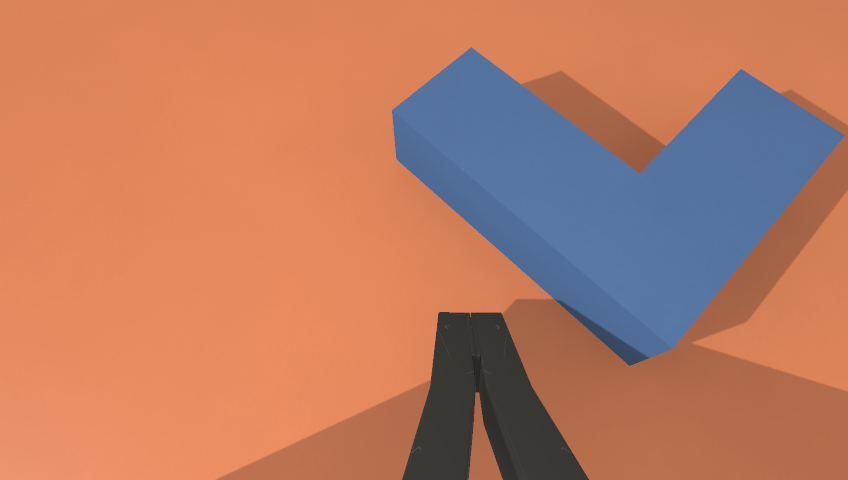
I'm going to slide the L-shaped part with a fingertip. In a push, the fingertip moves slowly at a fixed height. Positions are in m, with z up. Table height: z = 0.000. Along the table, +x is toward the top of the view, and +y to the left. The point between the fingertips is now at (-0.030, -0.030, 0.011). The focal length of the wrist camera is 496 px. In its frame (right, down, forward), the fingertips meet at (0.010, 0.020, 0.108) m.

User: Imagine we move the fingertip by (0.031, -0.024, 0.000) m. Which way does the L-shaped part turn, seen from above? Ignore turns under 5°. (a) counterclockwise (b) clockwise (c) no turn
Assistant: b
